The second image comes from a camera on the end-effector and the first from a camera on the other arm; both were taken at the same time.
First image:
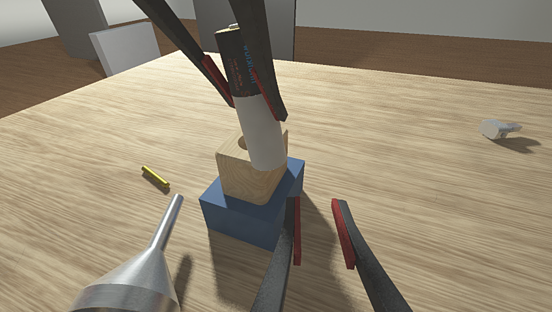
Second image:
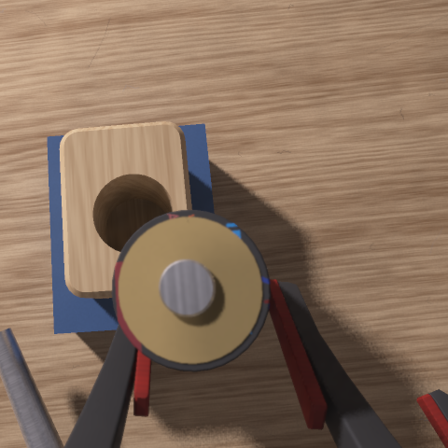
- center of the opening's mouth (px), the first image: (254, 141)
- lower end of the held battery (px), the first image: (269, 160)
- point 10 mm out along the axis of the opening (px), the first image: (253, 129)
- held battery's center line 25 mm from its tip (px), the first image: (260, 122)
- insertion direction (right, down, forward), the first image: [0.00, 0.78, 0.62]
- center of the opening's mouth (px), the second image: (133, 213)
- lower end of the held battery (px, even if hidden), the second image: (223, 295)
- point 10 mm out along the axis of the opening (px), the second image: (131, 207)
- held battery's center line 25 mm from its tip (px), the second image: (215, 293)
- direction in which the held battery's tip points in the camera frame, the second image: [0.24, 0.20, 0.95]
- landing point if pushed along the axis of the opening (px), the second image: (220, 295)
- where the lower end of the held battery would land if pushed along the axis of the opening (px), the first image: (269, 170)
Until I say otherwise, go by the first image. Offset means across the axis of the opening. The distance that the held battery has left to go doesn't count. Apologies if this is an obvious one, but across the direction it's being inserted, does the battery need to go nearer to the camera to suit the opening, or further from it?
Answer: further
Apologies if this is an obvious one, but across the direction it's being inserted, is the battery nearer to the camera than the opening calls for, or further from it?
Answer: nearer
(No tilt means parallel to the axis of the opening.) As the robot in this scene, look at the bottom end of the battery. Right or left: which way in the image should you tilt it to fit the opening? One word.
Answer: left
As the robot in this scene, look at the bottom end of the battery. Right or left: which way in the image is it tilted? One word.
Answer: right
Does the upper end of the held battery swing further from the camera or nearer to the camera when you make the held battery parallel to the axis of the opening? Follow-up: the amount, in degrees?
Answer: 6° nearer
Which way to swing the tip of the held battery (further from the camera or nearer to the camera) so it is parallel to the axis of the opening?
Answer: further
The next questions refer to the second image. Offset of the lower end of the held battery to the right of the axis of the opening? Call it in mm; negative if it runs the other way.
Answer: +24.2
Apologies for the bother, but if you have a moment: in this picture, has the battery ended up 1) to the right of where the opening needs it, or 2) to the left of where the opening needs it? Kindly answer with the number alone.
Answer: 1
